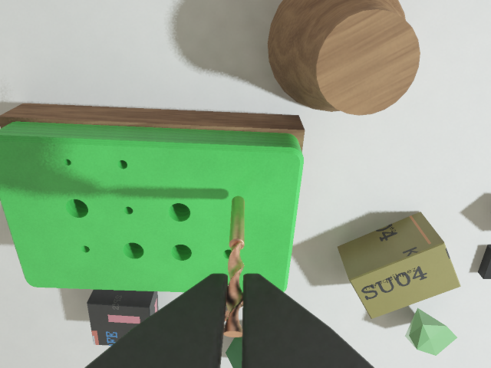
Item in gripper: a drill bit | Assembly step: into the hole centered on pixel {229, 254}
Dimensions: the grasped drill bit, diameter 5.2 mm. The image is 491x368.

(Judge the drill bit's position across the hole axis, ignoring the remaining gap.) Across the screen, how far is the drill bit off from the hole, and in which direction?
2.8 mm to the right
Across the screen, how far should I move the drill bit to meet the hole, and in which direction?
2.8 mm to the left
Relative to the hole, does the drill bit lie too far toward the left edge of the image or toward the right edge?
It lies too far toward the right edge.
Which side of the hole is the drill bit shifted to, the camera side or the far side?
The camera side, 32.2 mm.
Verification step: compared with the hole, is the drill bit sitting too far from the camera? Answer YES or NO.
NO
